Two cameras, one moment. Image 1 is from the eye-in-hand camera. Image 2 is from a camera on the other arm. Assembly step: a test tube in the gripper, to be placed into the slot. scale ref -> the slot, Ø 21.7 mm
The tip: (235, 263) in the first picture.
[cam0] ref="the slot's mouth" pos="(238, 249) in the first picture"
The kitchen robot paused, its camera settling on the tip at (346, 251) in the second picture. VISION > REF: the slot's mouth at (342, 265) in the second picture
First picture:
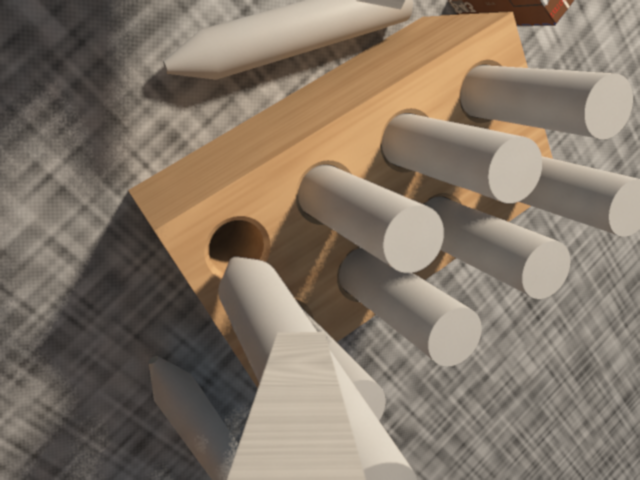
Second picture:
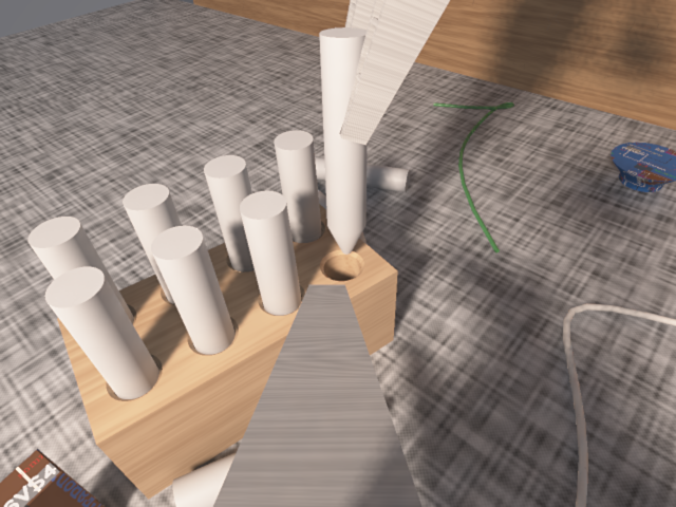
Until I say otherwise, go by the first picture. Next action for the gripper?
Tilt the test tube's rear end 3° to the right and 7° toward the top of the picture, pivoting on its tip. Move the test tube 3.5 mm to the right and 2.8 mm toward the top of the picture. Then slide it straight in.
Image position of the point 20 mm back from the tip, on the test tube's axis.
(250, 289)
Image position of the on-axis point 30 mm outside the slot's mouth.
(264, 276)
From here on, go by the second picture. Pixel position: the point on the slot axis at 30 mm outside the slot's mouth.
(339, 225)
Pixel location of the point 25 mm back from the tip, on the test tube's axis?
(346, 214)
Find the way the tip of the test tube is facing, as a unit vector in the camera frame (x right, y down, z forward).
[0.02, 0.80, 0.60]
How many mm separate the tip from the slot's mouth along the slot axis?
7.4 mm
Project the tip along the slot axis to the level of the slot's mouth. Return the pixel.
(347, 260)
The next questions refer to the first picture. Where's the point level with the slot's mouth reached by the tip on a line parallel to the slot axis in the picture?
(229, 257)
